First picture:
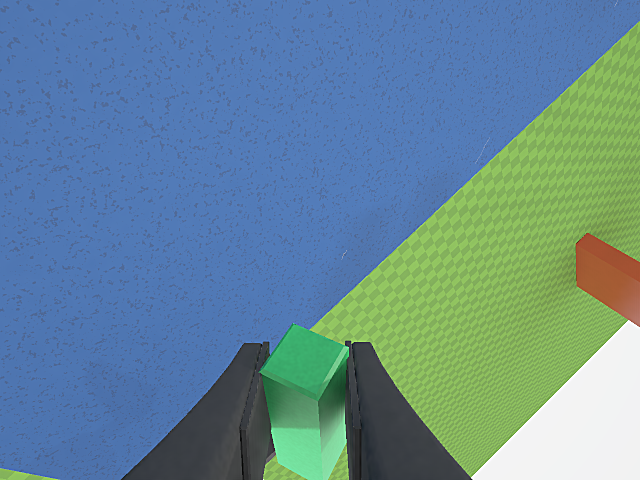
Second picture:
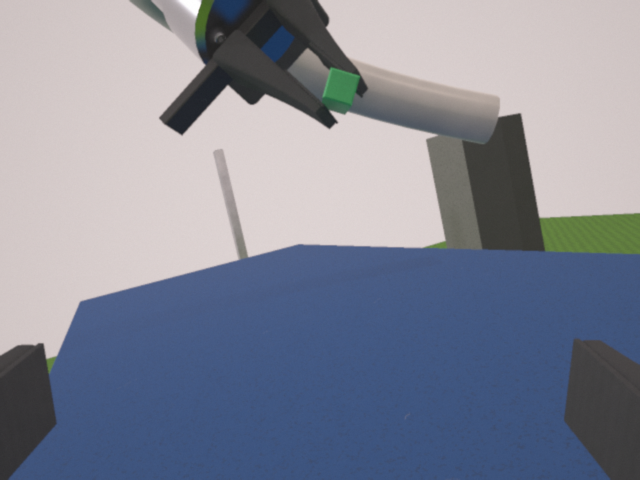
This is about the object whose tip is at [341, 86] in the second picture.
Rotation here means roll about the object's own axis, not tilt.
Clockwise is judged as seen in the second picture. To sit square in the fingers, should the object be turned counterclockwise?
no
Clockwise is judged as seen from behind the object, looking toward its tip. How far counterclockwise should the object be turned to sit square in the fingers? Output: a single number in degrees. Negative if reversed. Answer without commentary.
28.1
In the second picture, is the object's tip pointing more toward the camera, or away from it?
toward
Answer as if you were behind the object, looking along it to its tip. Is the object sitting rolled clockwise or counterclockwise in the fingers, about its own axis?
clockwise
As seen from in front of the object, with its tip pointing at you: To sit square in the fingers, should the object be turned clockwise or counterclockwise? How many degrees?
clockwise, 28.1°
